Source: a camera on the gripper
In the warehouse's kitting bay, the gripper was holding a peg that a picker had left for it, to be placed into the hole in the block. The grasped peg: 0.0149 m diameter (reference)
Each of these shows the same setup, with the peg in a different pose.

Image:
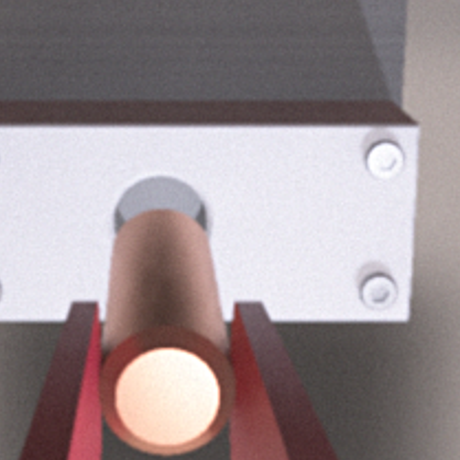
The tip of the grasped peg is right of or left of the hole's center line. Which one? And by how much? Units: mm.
0.0 mm
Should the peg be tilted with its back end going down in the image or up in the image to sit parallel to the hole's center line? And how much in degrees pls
0 degrees
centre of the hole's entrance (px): [160, 222]
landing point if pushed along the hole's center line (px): [160, 222]
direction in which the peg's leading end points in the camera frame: [0.00, -0.27, 0.96]

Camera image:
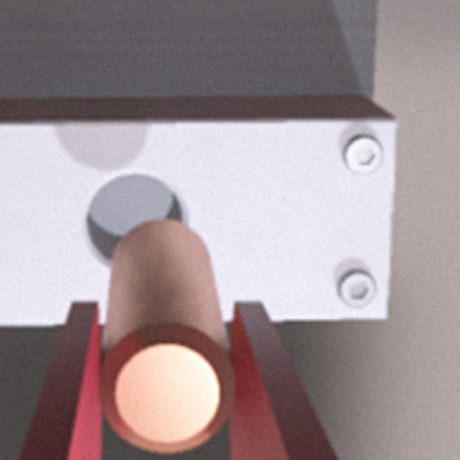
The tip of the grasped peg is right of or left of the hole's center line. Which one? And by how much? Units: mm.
2.4 mm right
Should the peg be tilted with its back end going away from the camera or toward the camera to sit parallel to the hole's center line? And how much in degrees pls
3 degrees away
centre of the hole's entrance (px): [135, 222]
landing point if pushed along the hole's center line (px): [155, 241]
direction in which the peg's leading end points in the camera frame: [0.00, -0.23, 0.97]

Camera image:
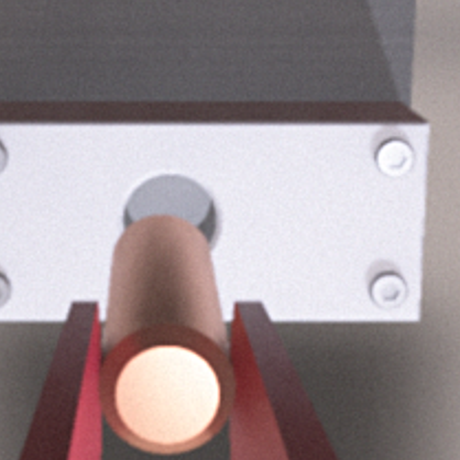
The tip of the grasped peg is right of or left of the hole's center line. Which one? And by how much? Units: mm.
1.5 mm left
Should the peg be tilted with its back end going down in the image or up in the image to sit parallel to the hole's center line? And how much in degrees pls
0 degrees
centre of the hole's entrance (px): [169, 221]
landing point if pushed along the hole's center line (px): [160, 231]
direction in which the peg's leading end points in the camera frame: [0.00, -0.25, 0.97]

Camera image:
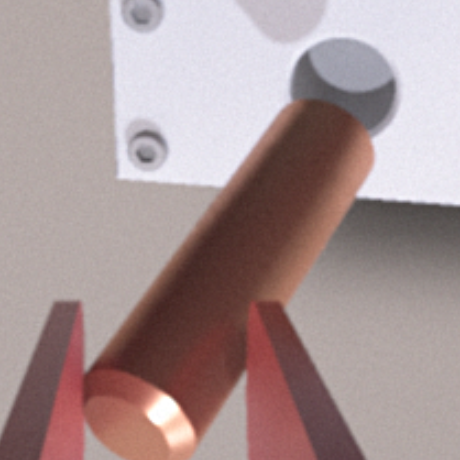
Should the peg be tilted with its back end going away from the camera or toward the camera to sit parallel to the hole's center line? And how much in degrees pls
19 degrees toward
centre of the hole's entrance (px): [341, 90]
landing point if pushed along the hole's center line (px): [340, 101]
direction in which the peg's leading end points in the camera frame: [0.48, -0.63, 0.61]

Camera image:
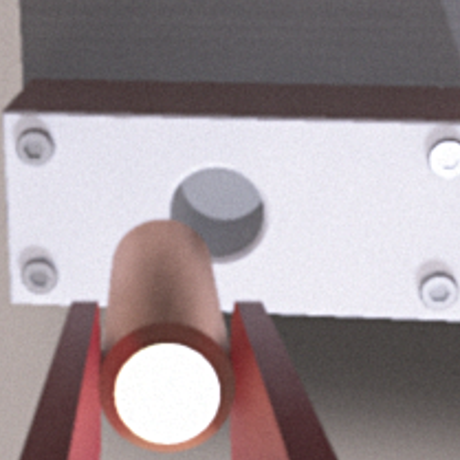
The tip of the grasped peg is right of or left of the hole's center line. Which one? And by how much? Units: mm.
6.1 mm left
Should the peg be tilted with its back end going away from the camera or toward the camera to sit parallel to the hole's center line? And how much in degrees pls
8 degrees away
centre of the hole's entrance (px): [216, 214]
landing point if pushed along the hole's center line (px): [173, 226]
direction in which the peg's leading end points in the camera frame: [0.00, -0.23, 0.97]

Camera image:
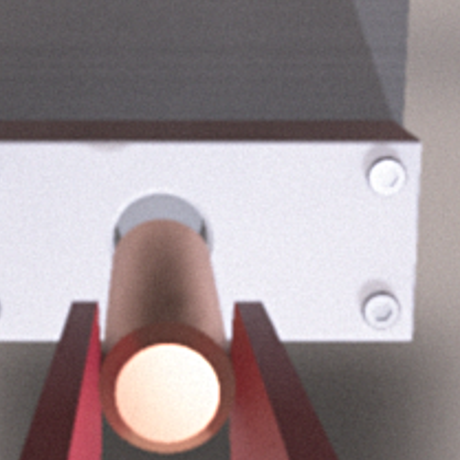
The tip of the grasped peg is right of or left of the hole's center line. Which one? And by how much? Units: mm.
0.0 mm
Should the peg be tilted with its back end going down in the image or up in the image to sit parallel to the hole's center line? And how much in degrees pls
0 degrees
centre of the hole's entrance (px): [160, 240]
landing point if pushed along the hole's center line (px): [160, 240]
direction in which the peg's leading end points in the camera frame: [0.00, -0.23, 0.97]

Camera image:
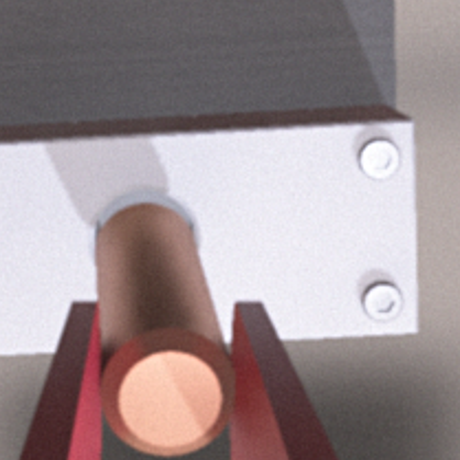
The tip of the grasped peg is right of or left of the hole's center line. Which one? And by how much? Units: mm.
0.1 mm right
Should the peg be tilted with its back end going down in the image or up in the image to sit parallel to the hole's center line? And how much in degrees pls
5 degrees up
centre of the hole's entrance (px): [144, 240]
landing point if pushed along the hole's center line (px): [145, 241]
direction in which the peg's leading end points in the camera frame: [-0.05, -0.29, 0.96]

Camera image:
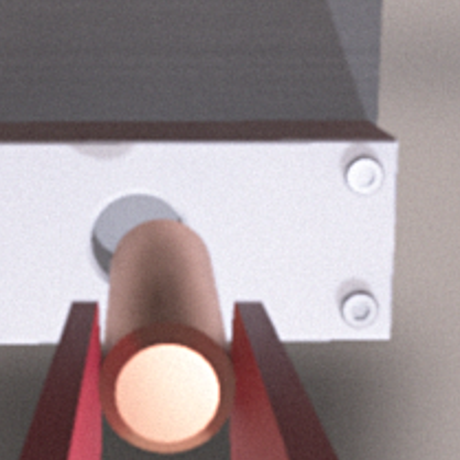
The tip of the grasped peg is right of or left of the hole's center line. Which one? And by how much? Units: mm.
2.9 mm right
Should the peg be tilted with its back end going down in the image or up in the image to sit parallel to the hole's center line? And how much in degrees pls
0 degrees
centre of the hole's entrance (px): [138, 241]
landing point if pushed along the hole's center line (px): [156, 242]
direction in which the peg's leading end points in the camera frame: [0.00, -0.23, 0.97]
